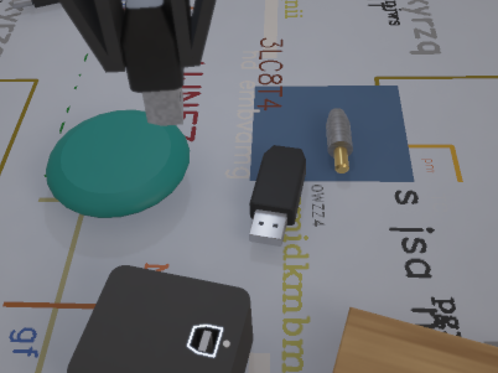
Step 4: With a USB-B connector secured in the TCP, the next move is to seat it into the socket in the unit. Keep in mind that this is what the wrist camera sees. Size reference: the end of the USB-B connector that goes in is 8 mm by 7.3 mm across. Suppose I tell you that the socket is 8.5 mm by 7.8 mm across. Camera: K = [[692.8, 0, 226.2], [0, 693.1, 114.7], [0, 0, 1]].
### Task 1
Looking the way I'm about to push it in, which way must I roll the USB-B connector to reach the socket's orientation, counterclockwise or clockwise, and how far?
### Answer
Clockwise, 17°.

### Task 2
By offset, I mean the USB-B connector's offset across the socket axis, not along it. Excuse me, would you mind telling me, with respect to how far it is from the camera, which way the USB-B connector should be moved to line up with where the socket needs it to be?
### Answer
Nearer the camera
